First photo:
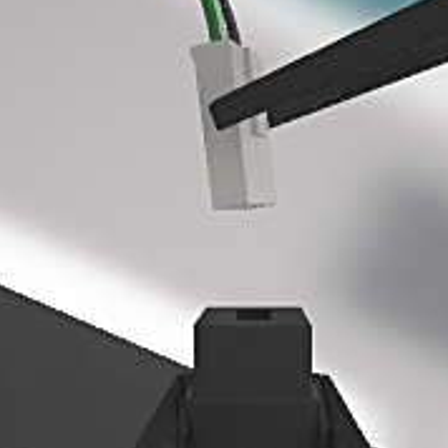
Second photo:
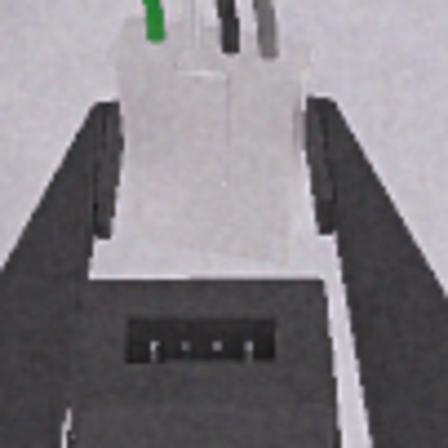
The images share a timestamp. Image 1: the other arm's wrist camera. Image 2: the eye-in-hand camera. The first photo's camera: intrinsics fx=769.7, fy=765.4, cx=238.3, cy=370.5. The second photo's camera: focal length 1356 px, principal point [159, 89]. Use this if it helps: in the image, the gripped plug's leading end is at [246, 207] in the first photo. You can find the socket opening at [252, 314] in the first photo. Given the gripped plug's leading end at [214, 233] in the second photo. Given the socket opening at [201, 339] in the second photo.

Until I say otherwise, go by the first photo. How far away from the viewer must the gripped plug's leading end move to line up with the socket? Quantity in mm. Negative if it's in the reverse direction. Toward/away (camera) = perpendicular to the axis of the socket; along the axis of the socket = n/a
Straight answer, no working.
-2.0
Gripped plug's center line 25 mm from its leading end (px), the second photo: [212, 67]
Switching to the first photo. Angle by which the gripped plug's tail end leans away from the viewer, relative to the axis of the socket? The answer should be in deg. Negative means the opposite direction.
0
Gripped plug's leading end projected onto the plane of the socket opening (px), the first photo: [247, 313]
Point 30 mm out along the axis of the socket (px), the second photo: [196, 186]
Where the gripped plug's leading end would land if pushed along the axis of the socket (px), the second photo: [216, 332]
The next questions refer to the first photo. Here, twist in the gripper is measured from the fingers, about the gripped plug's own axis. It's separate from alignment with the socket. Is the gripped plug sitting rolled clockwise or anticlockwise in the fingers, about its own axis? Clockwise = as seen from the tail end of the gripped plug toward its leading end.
Clockwise
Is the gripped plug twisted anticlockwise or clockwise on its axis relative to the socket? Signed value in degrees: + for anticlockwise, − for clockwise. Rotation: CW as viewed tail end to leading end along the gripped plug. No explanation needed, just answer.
-16
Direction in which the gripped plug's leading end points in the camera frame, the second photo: [0.03, 0.79, 0.61]
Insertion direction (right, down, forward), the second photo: [0.04, 0.71, 0.70]
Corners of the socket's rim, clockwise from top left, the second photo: [125, 318], [277, 316], [279, 361], [123, 362]
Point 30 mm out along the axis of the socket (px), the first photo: [252, 153]
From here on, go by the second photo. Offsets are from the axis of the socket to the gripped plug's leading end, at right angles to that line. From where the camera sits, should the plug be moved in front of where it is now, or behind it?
in front
